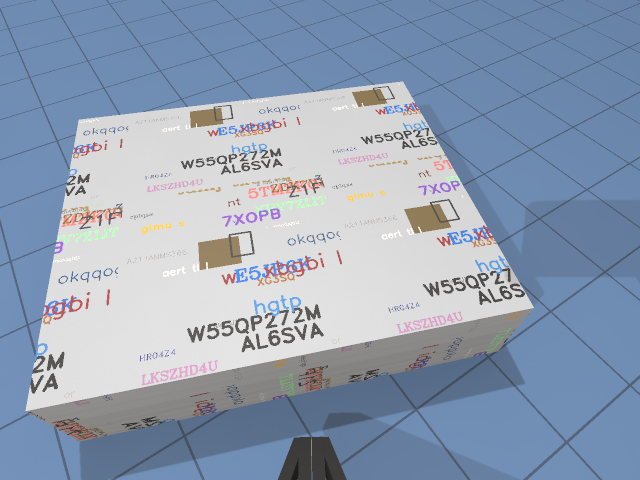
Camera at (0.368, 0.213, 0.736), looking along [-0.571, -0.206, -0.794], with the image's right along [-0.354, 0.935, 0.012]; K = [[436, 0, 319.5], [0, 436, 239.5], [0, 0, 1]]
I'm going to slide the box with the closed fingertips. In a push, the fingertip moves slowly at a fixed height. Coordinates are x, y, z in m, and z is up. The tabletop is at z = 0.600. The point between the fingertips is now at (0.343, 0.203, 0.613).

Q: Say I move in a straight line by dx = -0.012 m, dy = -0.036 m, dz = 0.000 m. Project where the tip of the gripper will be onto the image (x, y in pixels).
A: (213, 354)

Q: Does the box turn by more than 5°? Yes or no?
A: Yes

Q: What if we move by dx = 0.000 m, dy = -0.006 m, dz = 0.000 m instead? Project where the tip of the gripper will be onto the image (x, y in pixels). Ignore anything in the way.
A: (288, 433)

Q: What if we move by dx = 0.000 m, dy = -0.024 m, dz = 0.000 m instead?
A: (229, 409)
